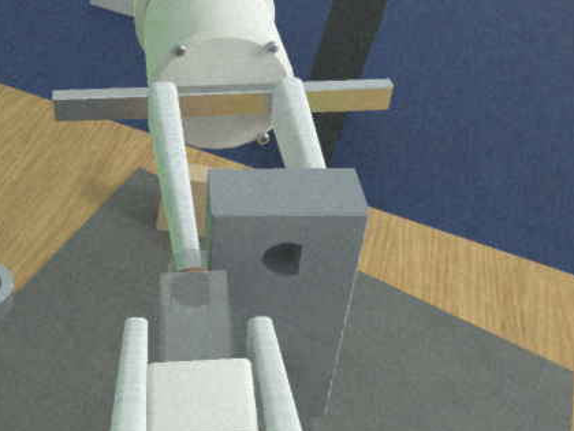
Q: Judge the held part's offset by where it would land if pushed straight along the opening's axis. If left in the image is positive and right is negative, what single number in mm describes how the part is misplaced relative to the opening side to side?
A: +22 mm

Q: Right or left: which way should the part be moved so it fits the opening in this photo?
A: right

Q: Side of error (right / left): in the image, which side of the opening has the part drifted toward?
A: Left

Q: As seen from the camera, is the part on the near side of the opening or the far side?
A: near

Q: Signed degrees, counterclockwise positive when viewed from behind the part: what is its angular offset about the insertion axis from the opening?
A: +4

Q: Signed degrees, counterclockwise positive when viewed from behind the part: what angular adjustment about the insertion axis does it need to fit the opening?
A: -4

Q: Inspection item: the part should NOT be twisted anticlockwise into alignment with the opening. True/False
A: True
